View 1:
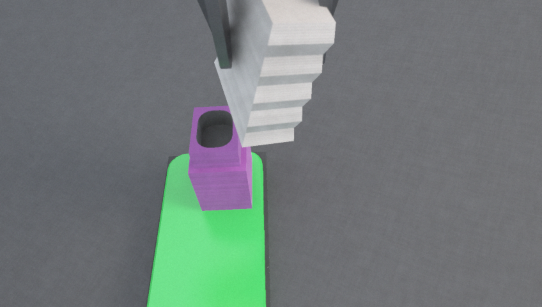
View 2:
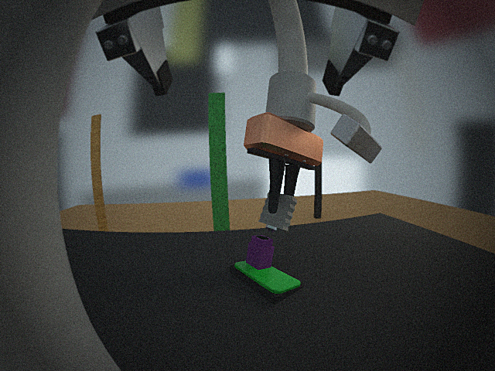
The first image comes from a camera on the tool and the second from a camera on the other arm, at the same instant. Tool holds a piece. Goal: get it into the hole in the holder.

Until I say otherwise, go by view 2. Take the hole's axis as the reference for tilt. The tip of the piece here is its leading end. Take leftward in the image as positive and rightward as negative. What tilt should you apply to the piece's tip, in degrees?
-10.2°

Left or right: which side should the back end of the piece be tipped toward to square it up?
Left

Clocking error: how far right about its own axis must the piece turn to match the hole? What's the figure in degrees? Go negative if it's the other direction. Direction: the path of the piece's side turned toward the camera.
-16.0

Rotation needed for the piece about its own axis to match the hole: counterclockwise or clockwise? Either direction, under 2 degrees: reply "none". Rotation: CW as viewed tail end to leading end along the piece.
Clockwise

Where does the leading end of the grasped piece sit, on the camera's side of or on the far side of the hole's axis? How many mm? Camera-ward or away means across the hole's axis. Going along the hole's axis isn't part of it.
8 mm to the far side

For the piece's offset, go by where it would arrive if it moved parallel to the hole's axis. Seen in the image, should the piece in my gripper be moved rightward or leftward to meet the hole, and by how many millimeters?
Leftward, 9 mm

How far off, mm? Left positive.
-9 mm

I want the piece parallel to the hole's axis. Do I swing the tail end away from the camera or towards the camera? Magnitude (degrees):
10.0 degrees towards

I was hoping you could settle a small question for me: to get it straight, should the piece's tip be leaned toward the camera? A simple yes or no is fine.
No

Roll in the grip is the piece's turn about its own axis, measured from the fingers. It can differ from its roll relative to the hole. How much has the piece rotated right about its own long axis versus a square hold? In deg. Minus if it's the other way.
16.0
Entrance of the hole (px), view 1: (214, 128)
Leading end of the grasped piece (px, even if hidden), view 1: (247, 116)
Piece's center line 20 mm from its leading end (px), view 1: (258, 71)
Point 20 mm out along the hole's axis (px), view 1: (205, 87)
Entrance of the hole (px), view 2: (262, 237)
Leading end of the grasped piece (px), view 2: (270, 232)
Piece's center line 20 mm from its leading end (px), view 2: (275, 217)
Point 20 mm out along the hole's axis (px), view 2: (264, 221)
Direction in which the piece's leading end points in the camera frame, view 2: [-0.32, 0.93, -0.15]
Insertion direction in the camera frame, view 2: [-0.13, 0.99, -0.01]
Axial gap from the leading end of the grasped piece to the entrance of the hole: 6 mm
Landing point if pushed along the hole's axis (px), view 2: (270, 237)
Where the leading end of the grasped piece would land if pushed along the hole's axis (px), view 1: (249, 128)
